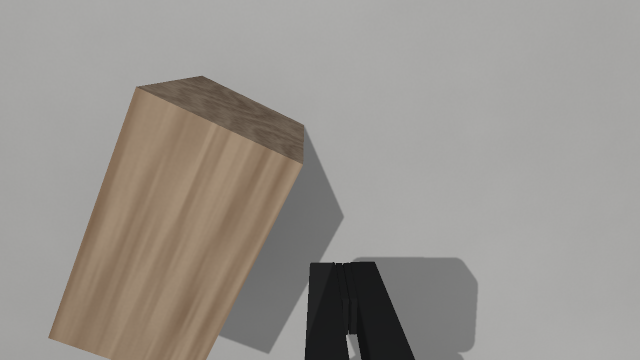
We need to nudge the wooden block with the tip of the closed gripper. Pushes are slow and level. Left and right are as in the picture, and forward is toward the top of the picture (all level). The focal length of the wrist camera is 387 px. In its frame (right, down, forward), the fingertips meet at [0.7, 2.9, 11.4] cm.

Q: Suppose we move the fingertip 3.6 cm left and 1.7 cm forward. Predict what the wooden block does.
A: It slides along with almost no turn.

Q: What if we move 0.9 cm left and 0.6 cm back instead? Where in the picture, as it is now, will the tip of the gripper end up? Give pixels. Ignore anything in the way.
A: [313, 295]
